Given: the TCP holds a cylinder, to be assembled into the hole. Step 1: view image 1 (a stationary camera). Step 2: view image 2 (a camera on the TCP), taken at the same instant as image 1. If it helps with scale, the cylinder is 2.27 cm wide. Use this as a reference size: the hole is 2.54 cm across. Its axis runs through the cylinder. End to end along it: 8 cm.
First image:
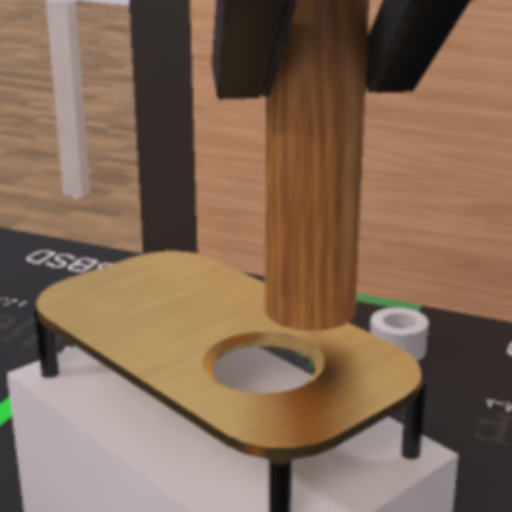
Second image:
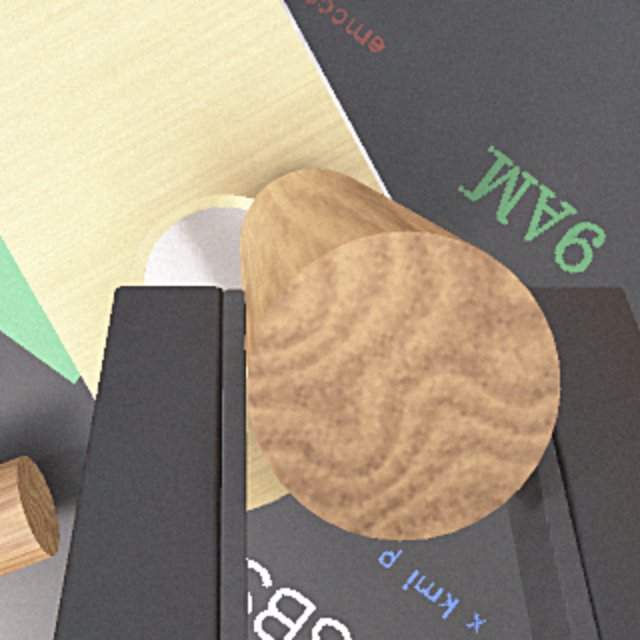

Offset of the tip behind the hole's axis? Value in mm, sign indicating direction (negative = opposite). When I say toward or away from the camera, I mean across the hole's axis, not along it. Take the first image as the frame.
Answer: 11
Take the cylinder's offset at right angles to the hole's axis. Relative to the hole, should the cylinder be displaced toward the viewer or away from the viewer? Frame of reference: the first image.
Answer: Toward the viewer
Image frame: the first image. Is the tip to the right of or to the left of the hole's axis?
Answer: right
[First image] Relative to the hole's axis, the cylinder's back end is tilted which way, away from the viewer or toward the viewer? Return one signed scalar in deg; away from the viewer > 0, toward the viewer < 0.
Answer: 0.0
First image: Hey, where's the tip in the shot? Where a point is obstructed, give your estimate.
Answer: [310, 309]
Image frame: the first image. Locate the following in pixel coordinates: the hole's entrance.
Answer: [263, 360]
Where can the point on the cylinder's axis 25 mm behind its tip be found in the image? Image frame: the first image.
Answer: [312, 216]
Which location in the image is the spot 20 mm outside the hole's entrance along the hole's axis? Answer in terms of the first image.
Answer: [263, 286]
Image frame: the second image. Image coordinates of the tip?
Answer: [315, 244]
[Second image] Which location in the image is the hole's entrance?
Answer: [223, 287]
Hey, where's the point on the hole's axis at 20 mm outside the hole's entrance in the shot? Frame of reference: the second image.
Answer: [222, 312]
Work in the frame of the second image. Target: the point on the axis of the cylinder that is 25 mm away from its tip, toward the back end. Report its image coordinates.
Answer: [331, 269]
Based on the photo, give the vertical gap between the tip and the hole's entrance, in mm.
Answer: 8
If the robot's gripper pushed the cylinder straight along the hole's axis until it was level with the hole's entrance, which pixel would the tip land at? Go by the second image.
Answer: [311, 237]
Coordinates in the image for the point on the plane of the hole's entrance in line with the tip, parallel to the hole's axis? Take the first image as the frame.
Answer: [309, 338]
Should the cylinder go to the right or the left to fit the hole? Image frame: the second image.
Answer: It should go to the left.
